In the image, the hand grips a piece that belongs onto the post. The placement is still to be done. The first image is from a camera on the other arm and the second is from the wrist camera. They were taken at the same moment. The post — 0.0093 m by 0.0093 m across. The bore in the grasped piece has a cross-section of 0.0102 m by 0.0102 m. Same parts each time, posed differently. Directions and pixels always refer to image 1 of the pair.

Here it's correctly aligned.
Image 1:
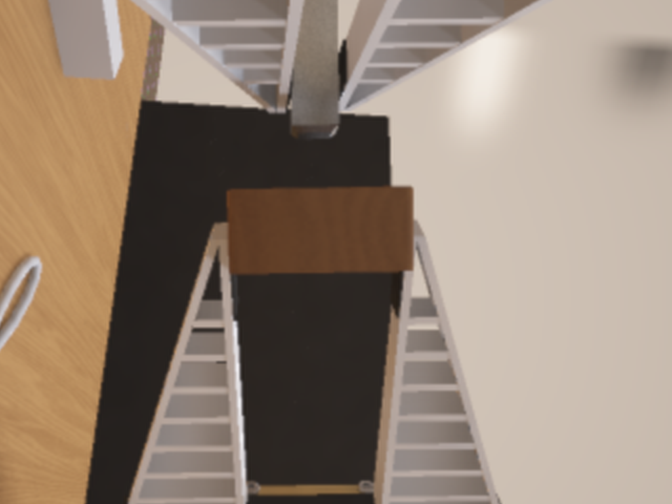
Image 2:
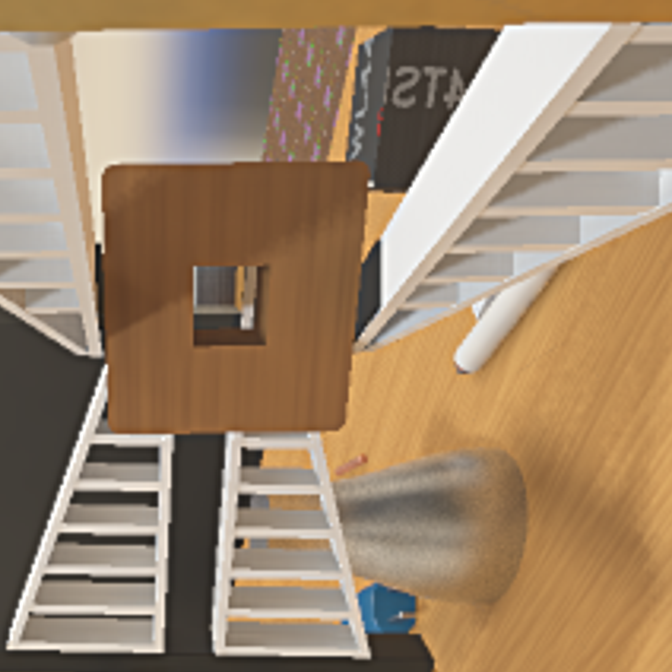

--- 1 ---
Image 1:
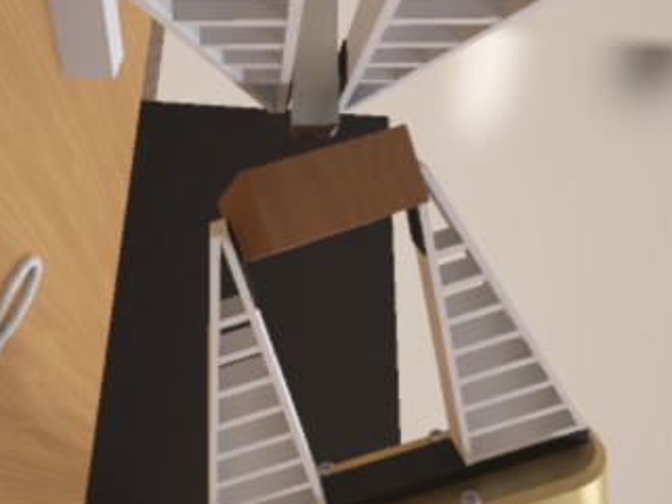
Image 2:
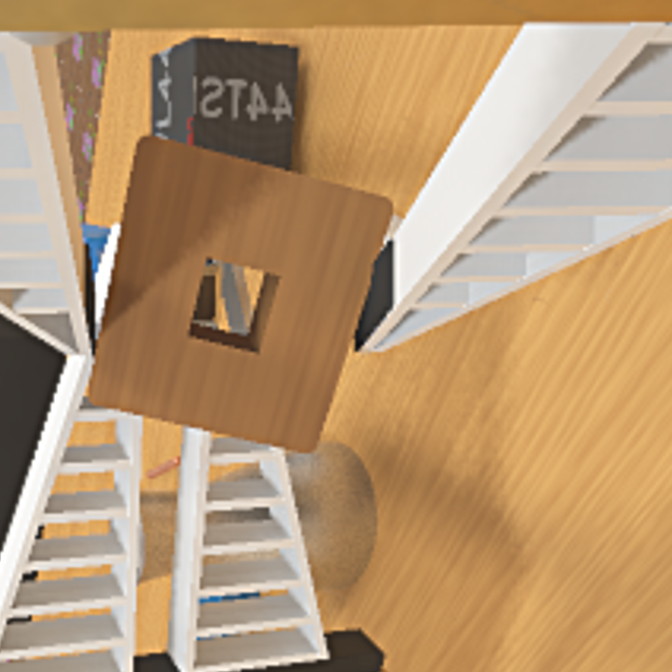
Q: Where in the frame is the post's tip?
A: (314, 135)

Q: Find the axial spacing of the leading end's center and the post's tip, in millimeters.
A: 6.0 mm
